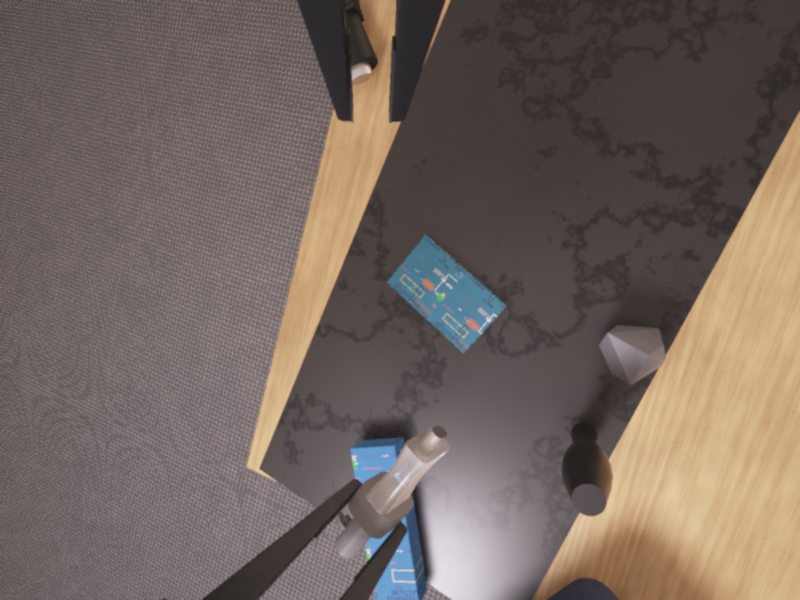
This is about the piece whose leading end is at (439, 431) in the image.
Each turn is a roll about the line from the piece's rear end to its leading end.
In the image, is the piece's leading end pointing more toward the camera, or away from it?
toward
